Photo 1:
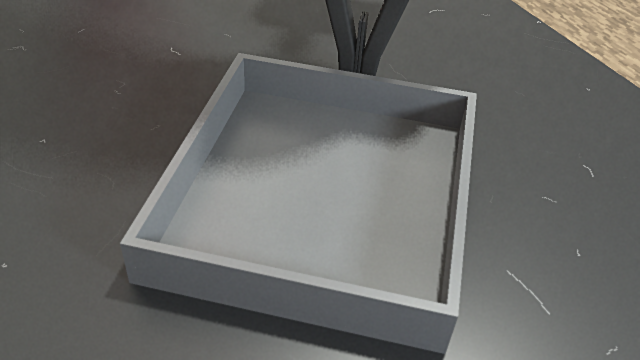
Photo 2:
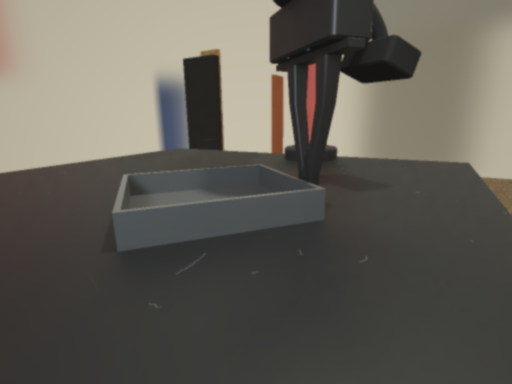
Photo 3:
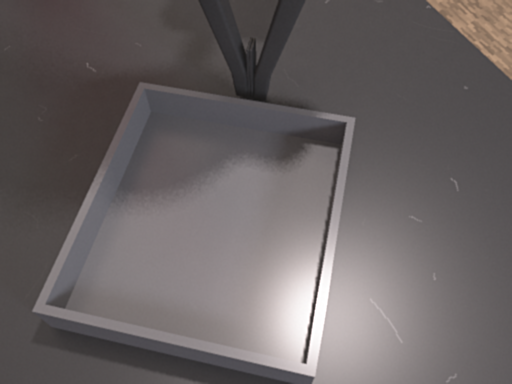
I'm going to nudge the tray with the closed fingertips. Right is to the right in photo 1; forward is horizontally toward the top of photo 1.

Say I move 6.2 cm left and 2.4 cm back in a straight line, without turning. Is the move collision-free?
No
